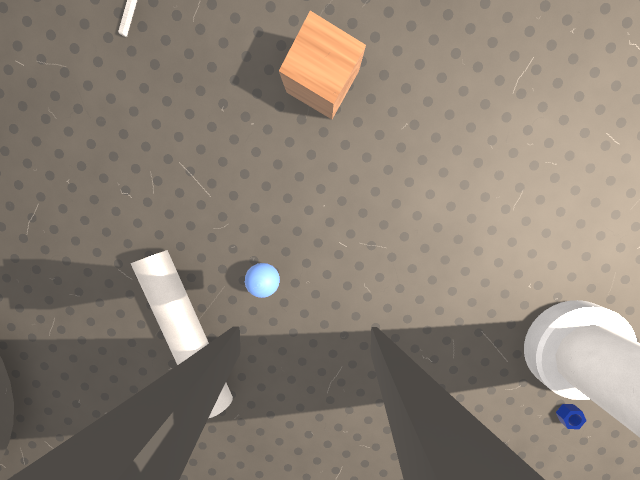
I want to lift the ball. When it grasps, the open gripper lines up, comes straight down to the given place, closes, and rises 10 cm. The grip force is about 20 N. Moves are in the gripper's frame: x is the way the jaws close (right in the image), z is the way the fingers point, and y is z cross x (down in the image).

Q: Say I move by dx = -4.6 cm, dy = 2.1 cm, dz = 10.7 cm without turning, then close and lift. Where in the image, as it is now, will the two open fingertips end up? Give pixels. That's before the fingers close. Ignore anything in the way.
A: (222, 304) and (299, 304)

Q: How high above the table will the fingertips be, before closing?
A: 2.2 cm

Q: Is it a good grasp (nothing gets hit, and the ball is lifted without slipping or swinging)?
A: No

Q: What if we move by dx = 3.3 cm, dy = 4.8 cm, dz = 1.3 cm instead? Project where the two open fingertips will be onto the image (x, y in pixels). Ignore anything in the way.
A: (306, 407) and (422, 408)

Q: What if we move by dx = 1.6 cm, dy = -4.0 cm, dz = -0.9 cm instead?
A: (265, 268) and (410, 269)

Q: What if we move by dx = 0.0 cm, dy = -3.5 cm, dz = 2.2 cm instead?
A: (248, 263) and (366, 264)

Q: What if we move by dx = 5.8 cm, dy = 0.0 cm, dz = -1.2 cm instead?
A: (353, 351) and (496, 352)

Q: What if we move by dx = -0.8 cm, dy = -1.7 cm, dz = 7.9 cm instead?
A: (256, 270) and (345, 270)

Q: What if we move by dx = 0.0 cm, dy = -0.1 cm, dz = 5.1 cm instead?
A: (260, 303) and (359, 303)

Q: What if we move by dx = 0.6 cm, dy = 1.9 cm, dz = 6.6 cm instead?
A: (273, 322) and (364, 323)

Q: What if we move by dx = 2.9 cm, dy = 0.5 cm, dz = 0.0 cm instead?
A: (296, 349) and (426, 350)
